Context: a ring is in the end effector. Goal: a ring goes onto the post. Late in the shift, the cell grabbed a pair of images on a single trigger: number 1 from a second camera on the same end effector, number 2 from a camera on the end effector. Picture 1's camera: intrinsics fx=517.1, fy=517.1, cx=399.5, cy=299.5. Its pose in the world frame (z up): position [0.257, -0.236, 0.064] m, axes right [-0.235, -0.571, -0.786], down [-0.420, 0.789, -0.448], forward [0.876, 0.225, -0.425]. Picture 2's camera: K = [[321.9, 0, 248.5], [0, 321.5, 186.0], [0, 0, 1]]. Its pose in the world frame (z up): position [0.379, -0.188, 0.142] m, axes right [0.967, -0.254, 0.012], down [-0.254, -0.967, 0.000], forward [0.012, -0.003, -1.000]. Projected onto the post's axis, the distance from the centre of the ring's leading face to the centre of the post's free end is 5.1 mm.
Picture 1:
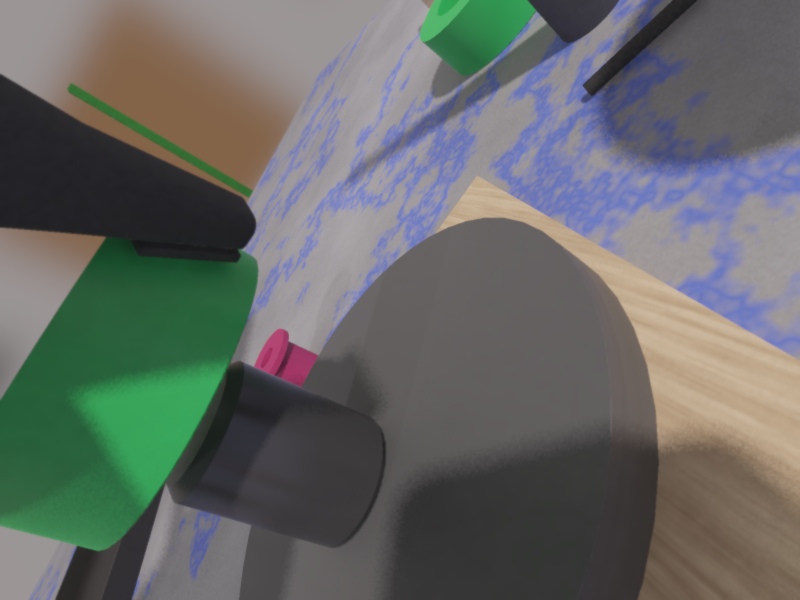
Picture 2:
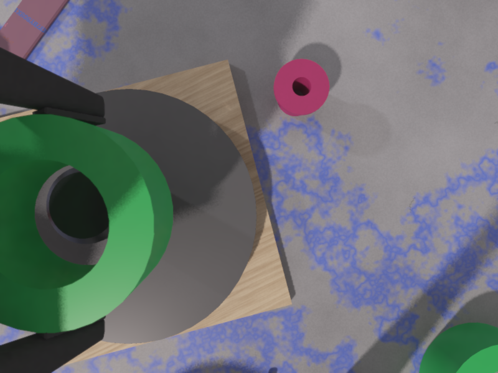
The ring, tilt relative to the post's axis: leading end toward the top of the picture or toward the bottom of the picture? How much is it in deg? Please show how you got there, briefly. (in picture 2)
Leading end at (86, 214)
10 mm back along its center line: (67, 219)
If it were straight, that would be at (67, 217)
The difference has a component of 1.5 px toward the bottom of the picture
At about 3.94 px/mm, that's 1.5 / 3.94 = 0.4 mm
Its tail end leans asin(0.4 / 10) = 2° that way, so its leading end points toward the top of the picture
So: 2° up

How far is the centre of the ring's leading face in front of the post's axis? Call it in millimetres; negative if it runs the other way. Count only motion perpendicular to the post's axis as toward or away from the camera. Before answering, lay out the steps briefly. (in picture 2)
Picture 2: leading end at (86, 214), post at (82, 205)
Picture 1: leading end at (177, 387), post at (196, 423)
Let g be the gap along the axis, d the offset away from picture 2's camera, and s the offset downward in picture 2
s ≈ 2.7 mm
In picture 2 it looks -0.7 mm out along the axis: 0.45 g + 0.89 d - 0.02 s = -0.7
In picture 1 it looks 5.1 mm out along the axis: 0.98 g - 0.15 d - 0.14 s = 5.1
Solving: g = 5.1 mm, d = -3.3 mm
So: 3.3

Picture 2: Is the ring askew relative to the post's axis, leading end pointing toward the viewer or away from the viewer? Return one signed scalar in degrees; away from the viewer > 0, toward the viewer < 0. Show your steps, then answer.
Leading end at (86, 214)
10 mm back along its center line: (67, 219)
If it were straight, that would be at (67, 217)
The difference has a component of 0.3 px away from the viewer
At about 3.97 px/mm, that's 0.3 / 3.97 = 0.1 mm
Its tail end leans asin(0.1 / 10) = 1° that way, so its leading end points toward the viewer
So: -1

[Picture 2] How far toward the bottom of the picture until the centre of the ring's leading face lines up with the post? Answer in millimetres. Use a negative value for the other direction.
-2.7
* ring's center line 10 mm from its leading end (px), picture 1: (116, 362)
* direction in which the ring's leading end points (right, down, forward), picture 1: [0.76, 0.47, 0.44]
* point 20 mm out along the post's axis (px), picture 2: (40, 210)
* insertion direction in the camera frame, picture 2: [-0.01, 0.00, 1.00]
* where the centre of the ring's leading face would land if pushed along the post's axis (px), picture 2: (94, 212)
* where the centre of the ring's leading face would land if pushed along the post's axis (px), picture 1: (206, 399)

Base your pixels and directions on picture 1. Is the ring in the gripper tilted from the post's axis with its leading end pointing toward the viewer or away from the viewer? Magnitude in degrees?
2° away

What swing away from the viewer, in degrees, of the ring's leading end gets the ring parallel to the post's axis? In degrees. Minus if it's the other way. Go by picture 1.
-2
